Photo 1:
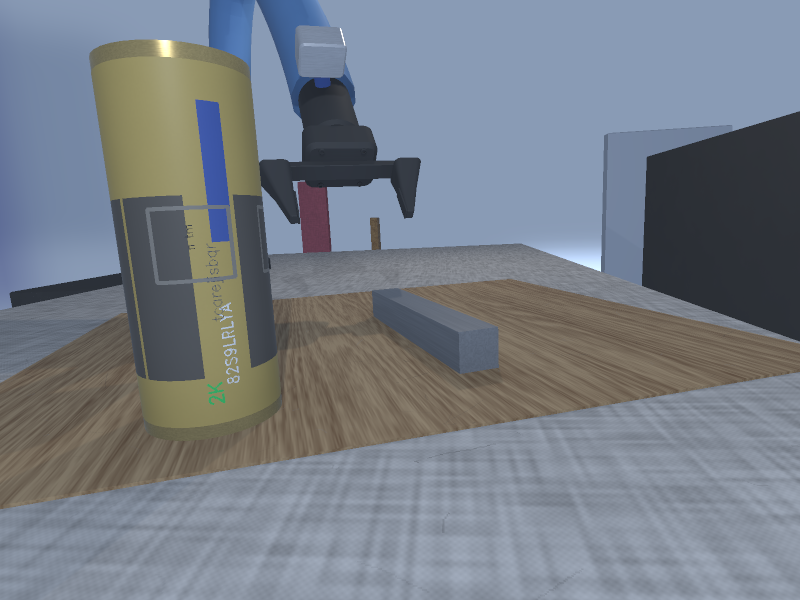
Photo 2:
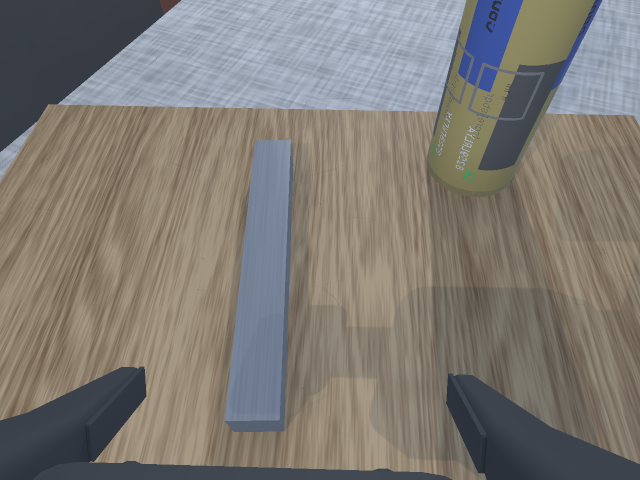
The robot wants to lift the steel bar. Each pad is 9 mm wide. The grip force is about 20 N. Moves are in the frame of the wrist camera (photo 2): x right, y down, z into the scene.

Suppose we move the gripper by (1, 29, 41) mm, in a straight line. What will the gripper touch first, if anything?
Nothing

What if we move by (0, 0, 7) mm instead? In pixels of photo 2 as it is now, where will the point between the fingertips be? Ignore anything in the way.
(296, 376)

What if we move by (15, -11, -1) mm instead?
(351, 345)

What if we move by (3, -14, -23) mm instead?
(303, 354)
